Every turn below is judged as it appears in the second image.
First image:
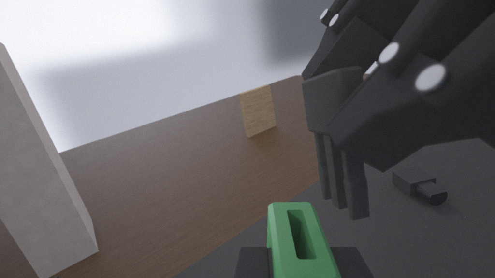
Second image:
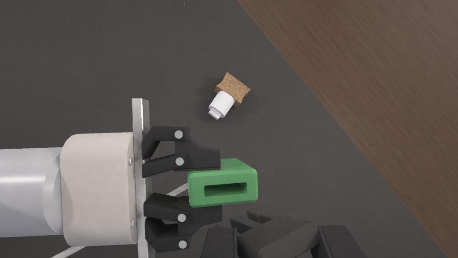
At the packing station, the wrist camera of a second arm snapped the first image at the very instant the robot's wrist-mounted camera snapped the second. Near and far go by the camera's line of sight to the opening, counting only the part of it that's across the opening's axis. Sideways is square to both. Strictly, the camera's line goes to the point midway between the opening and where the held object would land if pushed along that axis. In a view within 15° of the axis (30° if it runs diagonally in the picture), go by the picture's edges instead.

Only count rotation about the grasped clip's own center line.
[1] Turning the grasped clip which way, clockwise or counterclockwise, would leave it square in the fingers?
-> clockwise

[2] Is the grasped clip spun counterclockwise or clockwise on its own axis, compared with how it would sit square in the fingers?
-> counterclockwise
